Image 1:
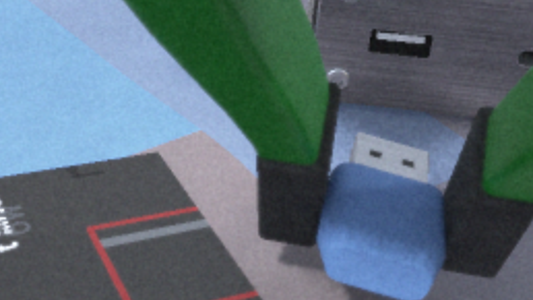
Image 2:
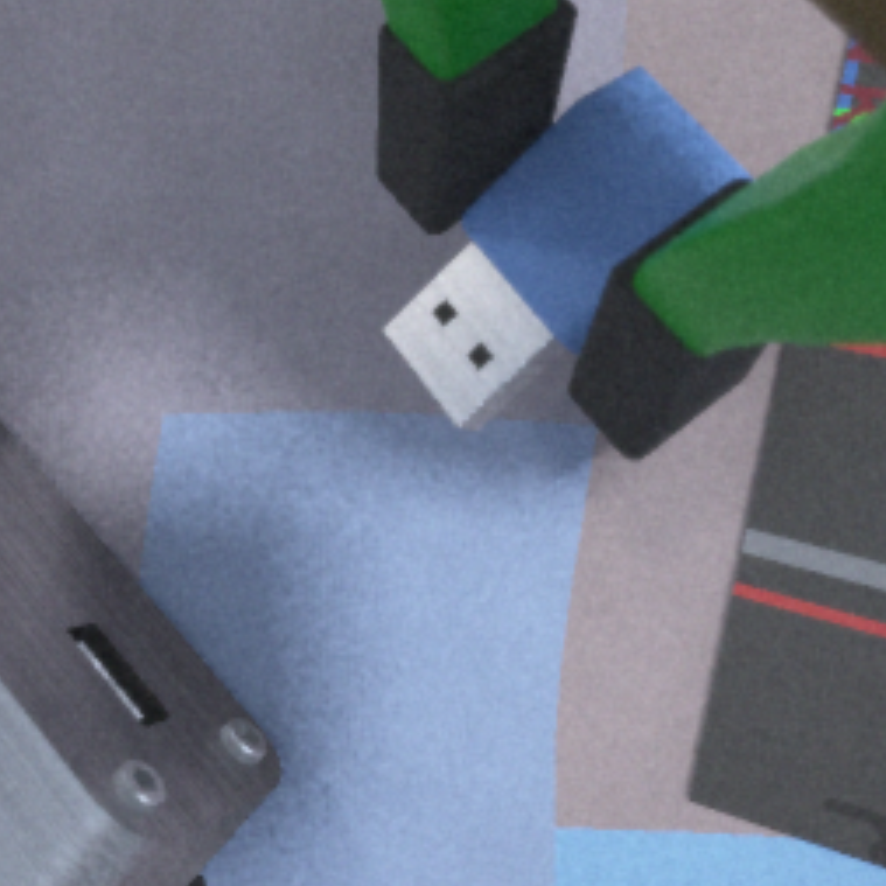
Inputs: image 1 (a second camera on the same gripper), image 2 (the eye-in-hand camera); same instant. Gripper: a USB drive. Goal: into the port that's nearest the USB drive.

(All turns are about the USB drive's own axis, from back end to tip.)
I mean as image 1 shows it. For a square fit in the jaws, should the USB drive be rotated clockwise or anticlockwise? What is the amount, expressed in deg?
Anticlockwise, 8°
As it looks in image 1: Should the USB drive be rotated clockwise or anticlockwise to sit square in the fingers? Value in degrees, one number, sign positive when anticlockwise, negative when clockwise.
8
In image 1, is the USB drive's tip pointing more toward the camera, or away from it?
Away
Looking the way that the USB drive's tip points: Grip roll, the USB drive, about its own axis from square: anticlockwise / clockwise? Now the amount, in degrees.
Clockwise, 8°
